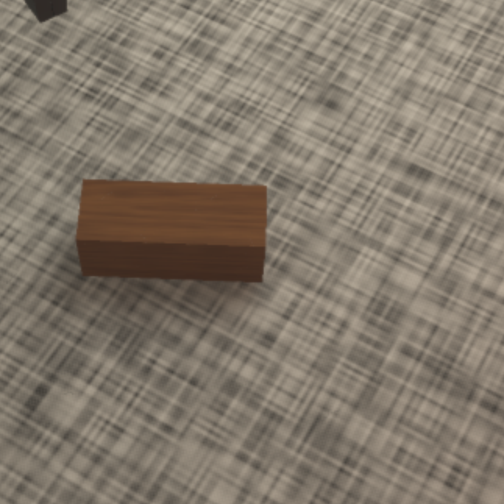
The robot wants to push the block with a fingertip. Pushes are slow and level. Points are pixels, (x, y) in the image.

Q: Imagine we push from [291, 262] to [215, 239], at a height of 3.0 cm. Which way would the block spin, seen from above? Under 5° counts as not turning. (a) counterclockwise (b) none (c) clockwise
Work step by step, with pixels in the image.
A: In the image, it goes mostly left.
The center of mass is at [173, 231]. Projected to the push's height, it's at [173, 226].
The push's line passes through the center of mass.
Pushing left, through the center of mass, slides it with almost no turn.
Answer: b
